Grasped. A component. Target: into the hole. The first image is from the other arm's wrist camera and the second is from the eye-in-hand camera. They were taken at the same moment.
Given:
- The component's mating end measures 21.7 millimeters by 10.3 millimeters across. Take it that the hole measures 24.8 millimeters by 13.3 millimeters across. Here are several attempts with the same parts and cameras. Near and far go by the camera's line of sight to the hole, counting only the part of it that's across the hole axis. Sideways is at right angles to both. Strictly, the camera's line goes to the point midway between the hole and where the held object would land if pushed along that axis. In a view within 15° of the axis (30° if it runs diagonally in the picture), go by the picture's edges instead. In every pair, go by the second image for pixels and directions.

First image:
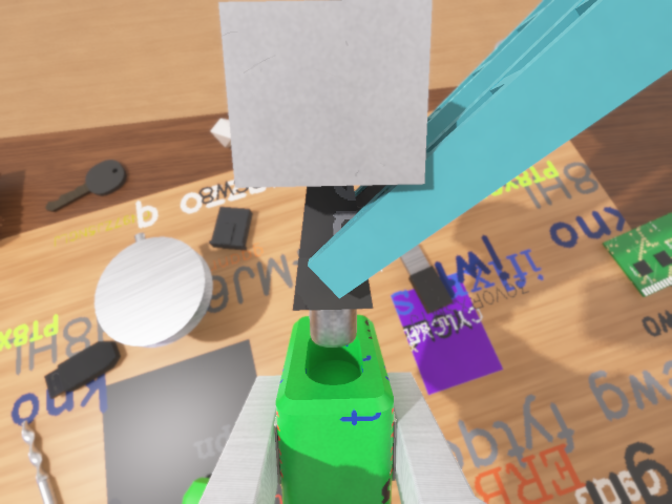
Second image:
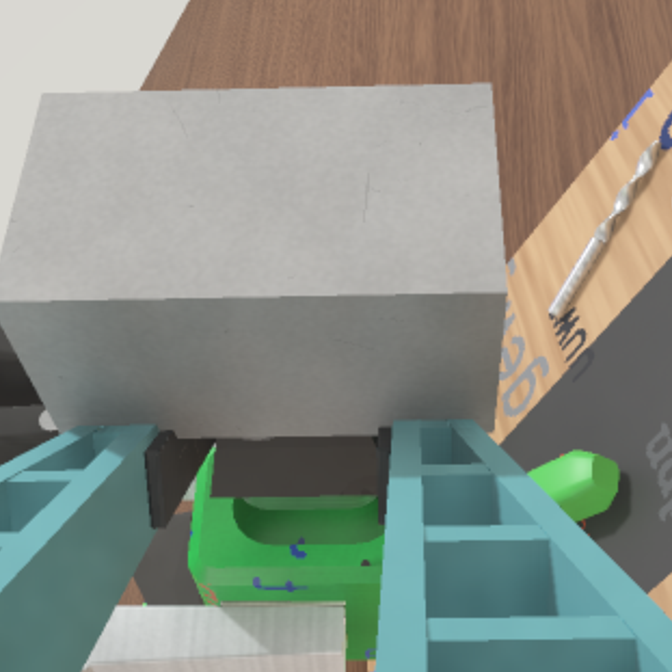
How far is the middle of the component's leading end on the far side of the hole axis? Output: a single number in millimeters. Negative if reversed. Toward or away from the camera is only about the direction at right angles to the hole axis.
0
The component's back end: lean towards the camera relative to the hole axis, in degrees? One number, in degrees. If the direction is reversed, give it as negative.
0
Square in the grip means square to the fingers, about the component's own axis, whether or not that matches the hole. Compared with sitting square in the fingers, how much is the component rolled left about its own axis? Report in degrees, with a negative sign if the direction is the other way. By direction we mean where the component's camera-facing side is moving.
0
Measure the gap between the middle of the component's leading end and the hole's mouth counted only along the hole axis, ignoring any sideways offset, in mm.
7

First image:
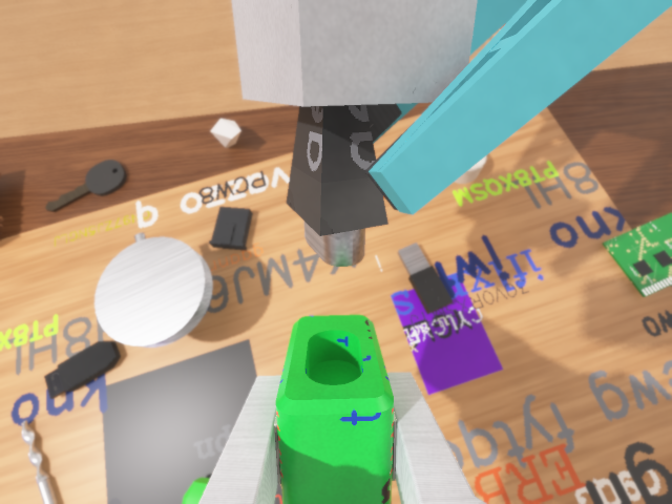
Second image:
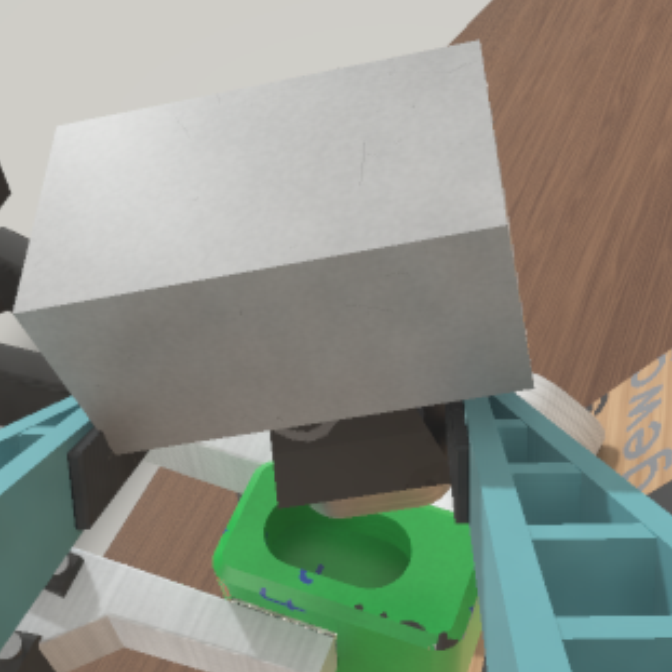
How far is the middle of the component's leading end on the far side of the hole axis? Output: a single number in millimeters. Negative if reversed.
-4
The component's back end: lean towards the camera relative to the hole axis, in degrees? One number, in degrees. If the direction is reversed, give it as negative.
-5
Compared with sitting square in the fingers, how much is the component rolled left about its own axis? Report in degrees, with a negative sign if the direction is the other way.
-2
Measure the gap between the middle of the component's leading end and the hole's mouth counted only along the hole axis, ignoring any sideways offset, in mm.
24

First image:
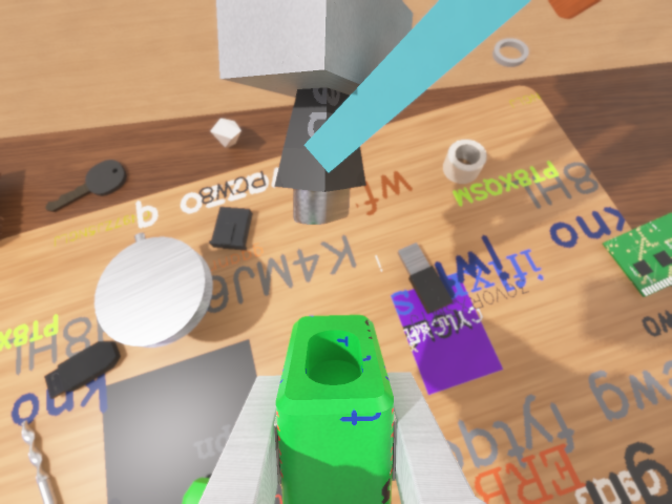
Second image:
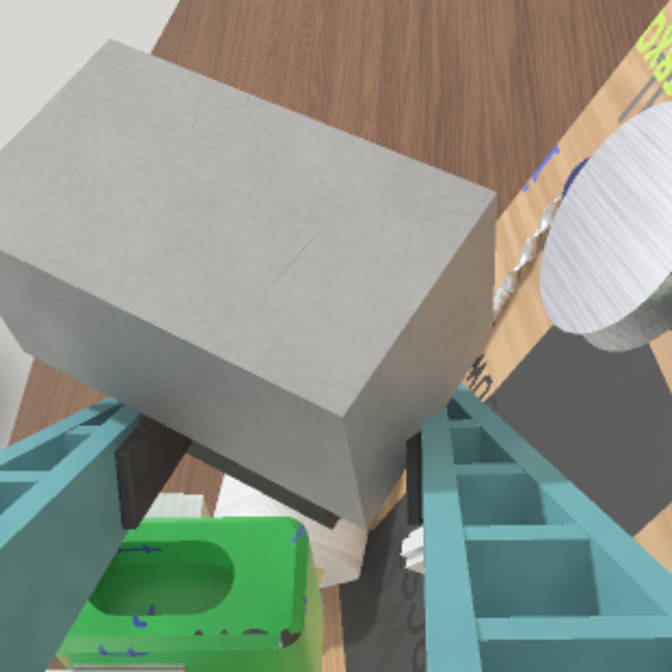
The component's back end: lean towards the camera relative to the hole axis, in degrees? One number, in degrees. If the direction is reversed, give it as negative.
+2
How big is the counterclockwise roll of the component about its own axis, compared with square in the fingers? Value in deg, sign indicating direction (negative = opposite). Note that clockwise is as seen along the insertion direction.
-31
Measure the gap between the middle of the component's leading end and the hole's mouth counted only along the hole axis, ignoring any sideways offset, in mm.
29

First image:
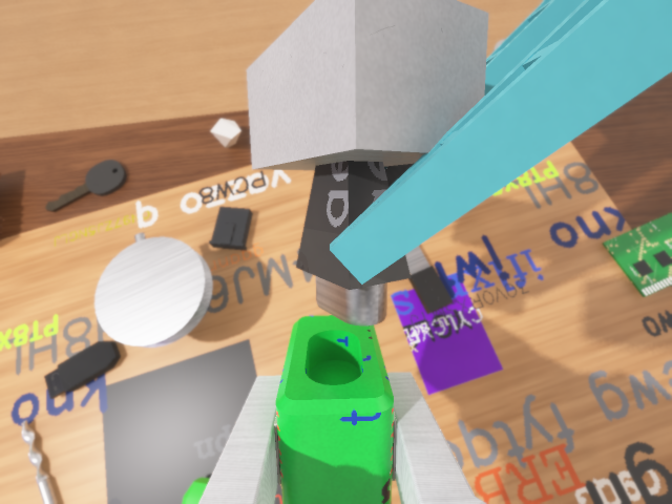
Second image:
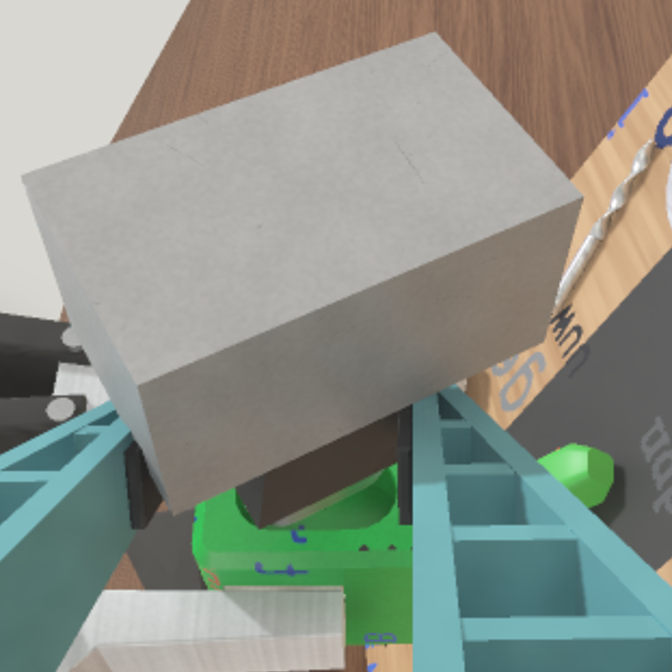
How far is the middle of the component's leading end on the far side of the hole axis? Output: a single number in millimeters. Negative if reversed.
-4
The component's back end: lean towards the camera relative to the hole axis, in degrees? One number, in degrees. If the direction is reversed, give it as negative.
+1
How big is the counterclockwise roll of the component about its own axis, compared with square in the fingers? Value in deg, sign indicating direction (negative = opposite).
+30
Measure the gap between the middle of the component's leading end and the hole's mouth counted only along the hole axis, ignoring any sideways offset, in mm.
11

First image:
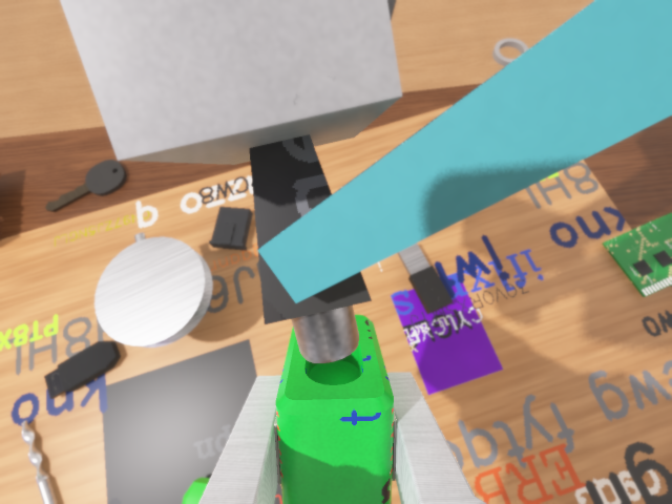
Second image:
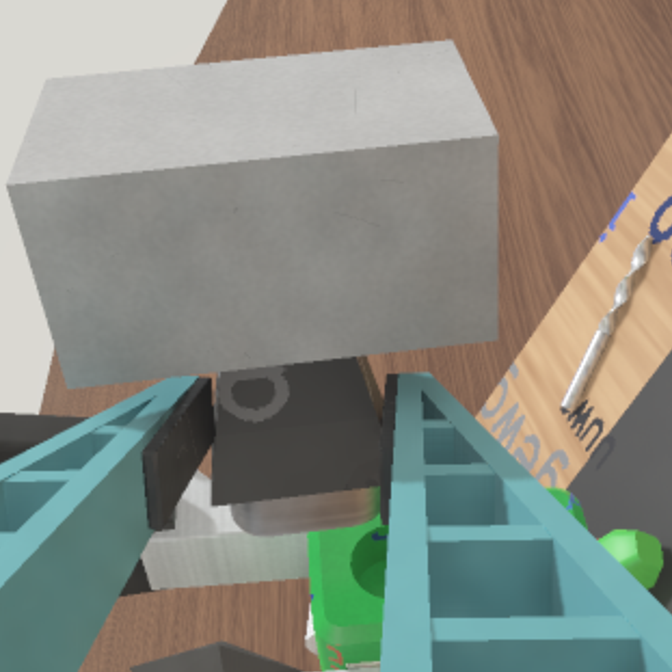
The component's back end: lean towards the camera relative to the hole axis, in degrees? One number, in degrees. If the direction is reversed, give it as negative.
-11
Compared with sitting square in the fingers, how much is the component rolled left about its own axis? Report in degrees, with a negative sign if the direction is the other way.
-7
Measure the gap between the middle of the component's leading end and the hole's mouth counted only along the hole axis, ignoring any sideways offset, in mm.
14

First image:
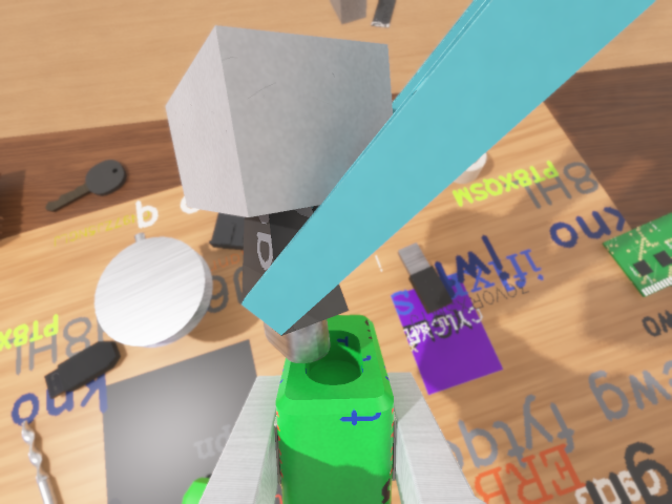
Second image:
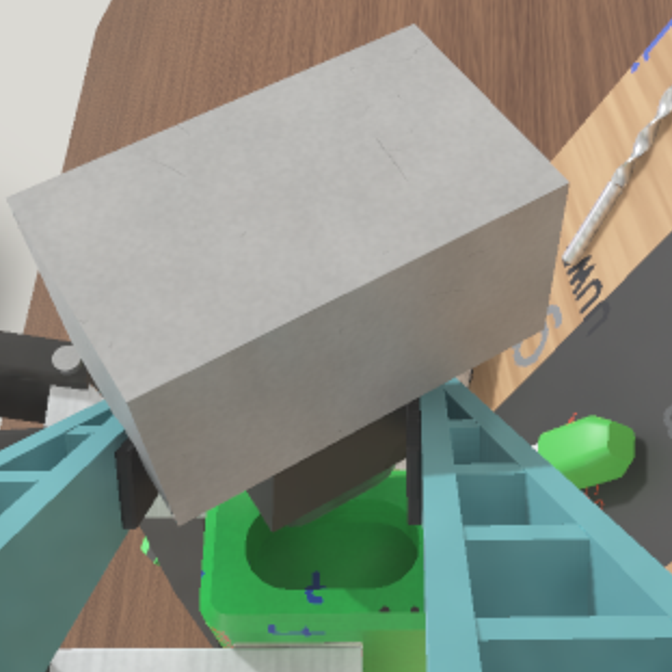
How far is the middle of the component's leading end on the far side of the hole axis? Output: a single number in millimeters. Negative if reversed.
+9
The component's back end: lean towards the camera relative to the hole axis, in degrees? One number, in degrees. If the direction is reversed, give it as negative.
-5
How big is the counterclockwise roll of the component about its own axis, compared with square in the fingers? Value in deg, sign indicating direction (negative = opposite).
+32
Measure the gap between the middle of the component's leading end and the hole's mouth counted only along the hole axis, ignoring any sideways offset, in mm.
3
